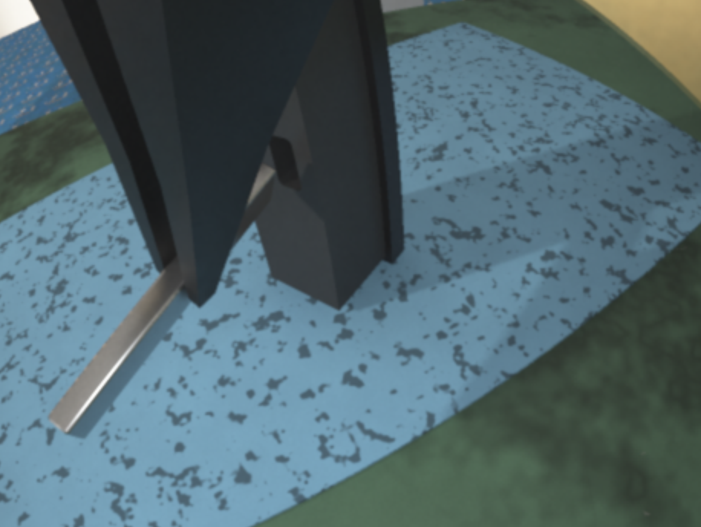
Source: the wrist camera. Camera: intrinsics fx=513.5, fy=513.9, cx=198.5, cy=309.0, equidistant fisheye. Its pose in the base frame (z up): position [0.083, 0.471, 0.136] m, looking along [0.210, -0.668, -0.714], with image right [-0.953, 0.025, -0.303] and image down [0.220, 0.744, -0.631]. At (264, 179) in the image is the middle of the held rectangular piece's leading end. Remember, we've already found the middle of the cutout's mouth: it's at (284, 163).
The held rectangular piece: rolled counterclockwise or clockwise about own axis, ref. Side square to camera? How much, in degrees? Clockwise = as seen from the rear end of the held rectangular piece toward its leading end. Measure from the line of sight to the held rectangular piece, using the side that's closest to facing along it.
counterclockwise, 16.3°

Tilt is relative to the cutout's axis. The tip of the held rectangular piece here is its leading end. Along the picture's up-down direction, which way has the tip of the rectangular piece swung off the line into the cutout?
Upward

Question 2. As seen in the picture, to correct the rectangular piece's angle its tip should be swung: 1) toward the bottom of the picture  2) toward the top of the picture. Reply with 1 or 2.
1

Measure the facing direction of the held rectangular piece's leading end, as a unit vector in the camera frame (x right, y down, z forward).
[0.59, -0.77, 0.23]

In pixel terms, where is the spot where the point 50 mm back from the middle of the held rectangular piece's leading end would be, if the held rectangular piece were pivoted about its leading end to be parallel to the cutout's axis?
(120, 308)

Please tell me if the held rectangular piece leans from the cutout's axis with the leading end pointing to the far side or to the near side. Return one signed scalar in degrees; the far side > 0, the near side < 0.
-2.6

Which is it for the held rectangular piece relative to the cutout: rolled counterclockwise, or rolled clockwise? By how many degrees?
clockwise, 26.6°

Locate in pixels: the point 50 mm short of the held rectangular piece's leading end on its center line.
(142, 331)

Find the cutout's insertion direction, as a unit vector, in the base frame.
[-0.74, -0.67, 0.00]

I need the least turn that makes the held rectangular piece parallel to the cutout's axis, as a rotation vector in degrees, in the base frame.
[5, -6, -4]

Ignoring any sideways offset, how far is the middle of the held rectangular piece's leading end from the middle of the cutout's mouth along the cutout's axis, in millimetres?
8.9 mm

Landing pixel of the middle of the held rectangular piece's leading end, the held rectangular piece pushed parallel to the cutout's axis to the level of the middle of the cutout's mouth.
(285, 161)

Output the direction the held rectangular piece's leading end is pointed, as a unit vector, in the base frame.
[-0.69, -0.71, 0.14]

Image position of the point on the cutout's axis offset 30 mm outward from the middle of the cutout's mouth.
(208, 230)
